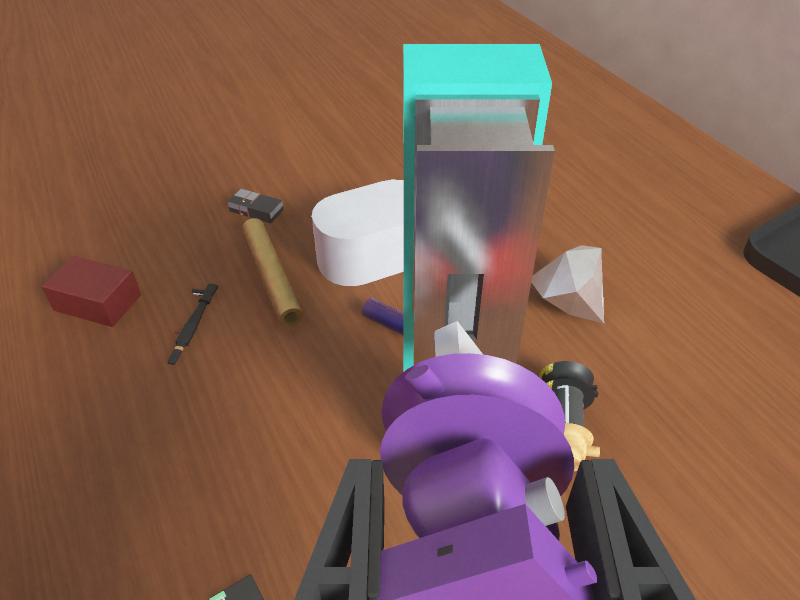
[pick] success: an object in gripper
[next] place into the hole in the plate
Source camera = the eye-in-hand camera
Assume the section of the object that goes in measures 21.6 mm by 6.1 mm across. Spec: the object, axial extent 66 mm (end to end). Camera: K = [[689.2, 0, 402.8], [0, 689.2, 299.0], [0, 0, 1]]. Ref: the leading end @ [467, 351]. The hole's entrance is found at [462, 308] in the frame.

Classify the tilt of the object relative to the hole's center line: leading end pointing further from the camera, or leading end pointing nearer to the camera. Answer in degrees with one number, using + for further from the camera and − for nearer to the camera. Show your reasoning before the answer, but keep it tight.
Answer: If it were straight, the object would be seen about 49° from end-on
It's seen about 45° from end-on
Its rear end leans 49 - 45 = 4° nearer to the camera, so its leading end points further from the camera
=> 4

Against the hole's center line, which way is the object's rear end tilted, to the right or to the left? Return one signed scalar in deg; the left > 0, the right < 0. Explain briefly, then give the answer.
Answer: Leading end at [467, 351]
50 mm back along its center line: [484, 538]
If it were straight, that would be at [484, 547]
The difference has a component of 1.4 px to the right
At about 5.25 px/mm, that's 1.4 / 5.25 = 0.3 mm
Its rear end leans asin(0.3 / 50) = 0° that way
=> 0

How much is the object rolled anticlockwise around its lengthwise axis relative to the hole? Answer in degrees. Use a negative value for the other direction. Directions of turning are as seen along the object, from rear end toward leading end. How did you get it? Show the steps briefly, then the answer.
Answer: Across its leading end, its midline runs from [456, 356] to [477, 347]
Matched to the hole, that would run from [455, 351] to [479, 352]
So it's rolled about 32° anticlockwise
=> 32

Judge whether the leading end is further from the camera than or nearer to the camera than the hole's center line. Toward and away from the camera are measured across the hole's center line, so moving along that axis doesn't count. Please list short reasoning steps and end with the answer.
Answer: Leading end at [467, 351], hole at [462, 308]
Gap along the axis ≈ 17.4 mm
Pushed straight in, it lands at [462, 301]
Its miss has a component of 6.4 px nearer to the camera
Scale that way ≈ 2.66 px/mm
Offset = 6.4 / 2.66 = 2.4 mm
=> nearer

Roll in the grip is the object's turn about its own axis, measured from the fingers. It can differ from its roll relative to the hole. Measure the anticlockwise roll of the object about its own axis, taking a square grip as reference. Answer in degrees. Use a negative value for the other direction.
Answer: 32
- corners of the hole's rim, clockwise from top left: [451, 276], [479, 276], [473, 337], [447, 337]
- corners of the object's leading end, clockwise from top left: [435, 330], [457, 320], [496, 372], [476, 380]
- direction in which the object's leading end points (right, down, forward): [0.00, -0.65, 0.76]
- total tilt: 4 degrees
